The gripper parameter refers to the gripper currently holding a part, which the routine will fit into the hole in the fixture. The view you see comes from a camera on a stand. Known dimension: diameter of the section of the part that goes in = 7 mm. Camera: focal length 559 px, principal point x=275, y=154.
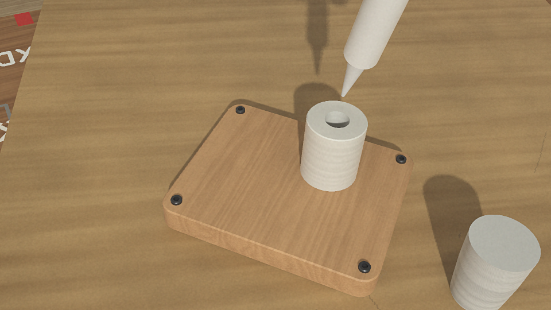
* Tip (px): x=342, y=95
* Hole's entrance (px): x=337, y=119
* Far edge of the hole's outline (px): x=338, y=111
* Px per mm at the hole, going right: 2.8
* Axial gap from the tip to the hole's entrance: 9.4 mm
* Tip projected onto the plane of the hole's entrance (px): x=339, y=115
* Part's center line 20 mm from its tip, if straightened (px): x=351, y=47
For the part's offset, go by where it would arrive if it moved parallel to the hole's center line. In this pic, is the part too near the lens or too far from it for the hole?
Too far
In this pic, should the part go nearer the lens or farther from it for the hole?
Nearer
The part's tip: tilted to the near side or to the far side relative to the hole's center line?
Far side
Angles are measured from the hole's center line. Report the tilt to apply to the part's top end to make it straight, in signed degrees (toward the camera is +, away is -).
-18.5°
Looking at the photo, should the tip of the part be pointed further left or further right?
It should be pointed further right.
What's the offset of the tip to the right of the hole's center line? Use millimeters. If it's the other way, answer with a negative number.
0.5
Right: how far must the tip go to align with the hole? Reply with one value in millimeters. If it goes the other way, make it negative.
-0.5
